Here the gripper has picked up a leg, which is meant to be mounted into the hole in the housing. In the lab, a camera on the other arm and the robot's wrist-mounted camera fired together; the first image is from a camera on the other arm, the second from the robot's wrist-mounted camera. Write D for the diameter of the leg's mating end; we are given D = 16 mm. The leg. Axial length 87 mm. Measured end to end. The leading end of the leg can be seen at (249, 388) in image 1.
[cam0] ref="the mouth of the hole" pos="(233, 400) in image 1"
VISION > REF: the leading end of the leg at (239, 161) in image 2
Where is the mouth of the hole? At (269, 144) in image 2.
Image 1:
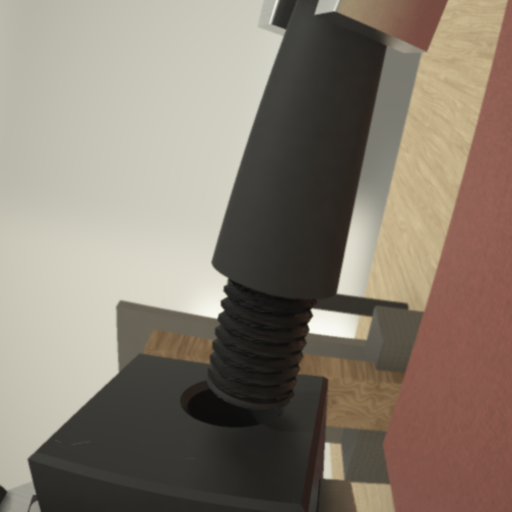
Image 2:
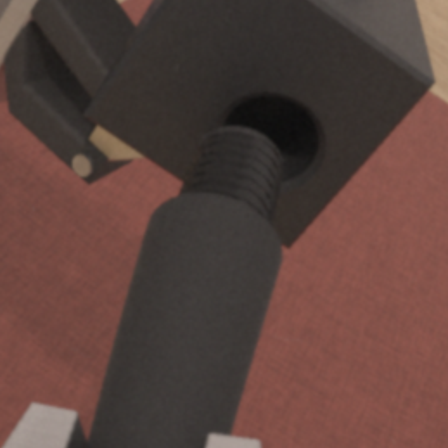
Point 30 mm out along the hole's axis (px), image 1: (235, 241)
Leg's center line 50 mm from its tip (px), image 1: (317, 105)
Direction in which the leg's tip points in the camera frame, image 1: [-0.26, 0.96, 0.08]
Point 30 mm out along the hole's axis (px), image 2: (255, 240)
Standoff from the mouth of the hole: 4.4 mm
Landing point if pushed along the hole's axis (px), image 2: (242, 149)
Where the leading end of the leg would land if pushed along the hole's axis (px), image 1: (249, 410)
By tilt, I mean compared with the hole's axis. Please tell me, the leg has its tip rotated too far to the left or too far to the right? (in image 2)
Too far to the right.
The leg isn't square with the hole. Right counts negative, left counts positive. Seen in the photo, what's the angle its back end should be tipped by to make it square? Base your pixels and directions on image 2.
-4°
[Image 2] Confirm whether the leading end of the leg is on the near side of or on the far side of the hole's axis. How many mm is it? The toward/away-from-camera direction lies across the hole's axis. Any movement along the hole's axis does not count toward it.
Far side, 2.0 mm
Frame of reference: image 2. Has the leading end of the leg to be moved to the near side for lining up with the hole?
Yes
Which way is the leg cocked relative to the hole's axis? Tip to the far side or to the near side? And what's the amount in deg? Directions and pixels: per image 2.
Near side, 10 degrees
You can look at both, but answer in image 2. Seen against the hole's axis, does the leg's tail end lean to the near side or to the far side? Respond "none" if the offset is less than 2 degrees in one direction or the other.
Far side
